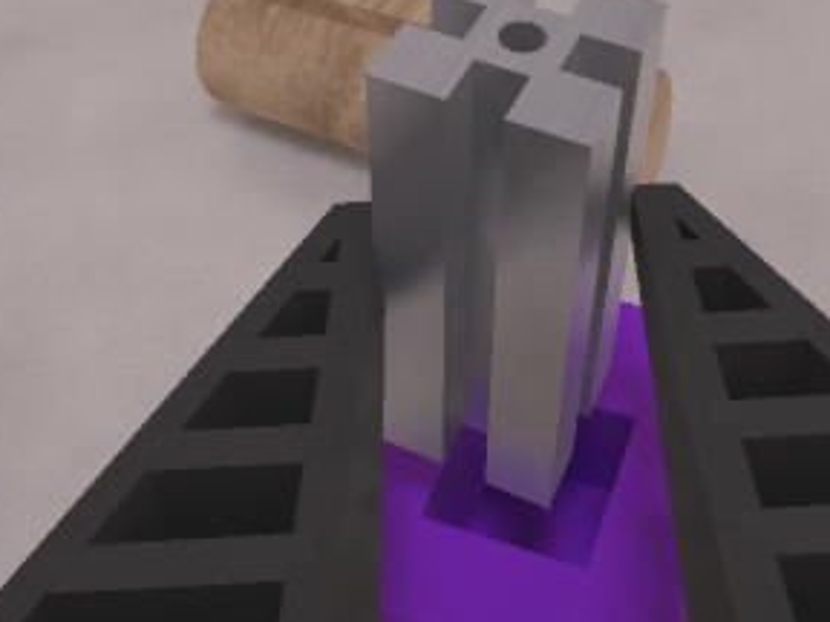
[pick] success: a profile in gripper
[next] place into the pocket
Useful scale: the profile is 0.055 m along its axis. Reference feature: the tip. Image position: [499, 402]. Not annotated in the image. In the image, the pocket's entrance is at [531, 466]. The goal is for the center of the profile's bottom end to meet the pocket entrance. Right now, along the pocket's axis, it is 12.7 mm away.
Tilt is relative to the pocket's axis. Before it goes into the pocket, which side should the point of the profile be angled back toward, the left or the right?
It should be angled back toward the right.

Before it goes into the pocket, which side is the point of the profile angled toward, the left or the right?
It's angled toward the left.

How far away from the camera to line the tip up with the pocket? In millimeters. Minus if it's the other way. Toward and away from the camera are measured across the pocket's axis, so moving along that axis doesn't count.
-1.2

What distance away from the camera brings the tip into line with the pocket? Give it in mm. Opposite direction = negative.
-1.2

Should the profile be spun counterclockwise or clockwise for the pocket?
Counterclockwise

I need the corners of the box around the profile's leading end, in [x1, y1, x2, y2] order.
[383, 309, 609, 508]

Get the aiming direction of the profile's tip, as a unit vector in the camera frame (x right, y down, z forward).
[-0.02, 0.74, 0.67]

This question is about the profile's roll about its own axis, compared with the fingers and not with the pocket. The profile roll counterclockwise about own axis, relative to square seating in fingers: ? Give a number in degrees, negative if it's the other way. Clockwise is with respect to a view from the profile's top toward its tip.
-26

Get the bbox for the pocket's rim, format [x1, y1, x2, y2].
[421, 376, 636, 569]

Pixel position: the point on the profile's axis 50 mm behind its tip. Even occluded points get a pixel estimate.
[519, 83]

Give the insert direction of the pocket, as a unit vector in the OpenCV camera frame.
[0.11, 0.74, 0.67]

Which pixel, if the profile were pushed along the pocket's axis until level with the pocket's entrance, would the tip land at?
[508, 460]

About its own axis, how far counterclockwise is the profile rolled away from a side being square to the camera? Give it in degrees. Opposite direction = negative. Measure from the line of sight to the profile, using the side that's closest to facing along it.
-20

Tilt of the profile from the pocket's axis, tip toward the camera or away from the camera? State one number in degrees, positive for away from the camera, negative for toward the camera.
1

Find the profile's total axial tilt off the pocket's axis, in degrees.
7°
